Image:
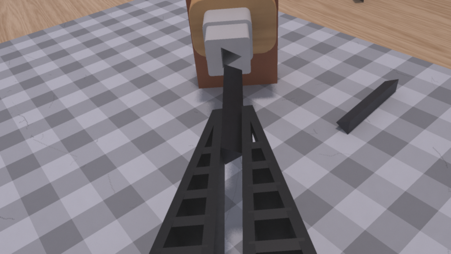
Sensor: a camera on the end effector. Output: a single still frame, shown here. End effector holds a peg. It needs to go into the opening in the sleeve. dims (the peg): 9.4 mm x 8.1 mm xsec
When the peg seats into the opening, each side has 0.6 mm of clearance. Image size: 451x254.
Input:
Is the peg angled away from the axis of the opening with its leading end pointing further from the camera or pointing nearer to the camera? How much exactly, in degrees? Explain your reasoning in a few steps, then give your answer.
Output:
If it were straight, the peg would be seen about 30° from end-on
It's seen about 33° from end-on
Its tail end leans 33 - 30 = 3° further from the camera, so its leading end points nearer to the camera
So: nearer, 3°
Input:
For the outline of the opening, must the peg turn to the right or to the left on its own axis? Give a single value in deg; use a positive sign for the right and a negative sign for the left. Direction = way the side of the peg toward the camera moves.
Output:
5
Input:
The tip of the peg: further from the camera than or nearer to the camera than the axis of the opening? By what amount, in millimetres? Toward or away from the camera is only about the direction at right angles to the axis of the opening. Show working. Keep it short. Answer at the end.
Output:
Leading end at (231, 71), opening at (228, 57)
Gap along the axis ≈ 8.1 mm
Pushed straight in, it lands at (230, 63)
Its miss has a component of 5.9 px further from the camera
Scale that way ≈ 1.78 px/mm
Offset = 5.9 / 1.78 = 3.3 mm
So: further, 3.3 mm
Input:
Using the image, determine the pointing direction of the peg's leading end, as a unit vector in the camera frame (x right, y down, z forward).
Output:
[0.02, -0.67, 0.74]
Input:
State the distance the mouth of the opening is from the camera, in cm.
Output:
18.3 cm
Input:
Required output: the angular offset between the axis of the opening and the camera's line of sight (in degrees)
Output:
28°
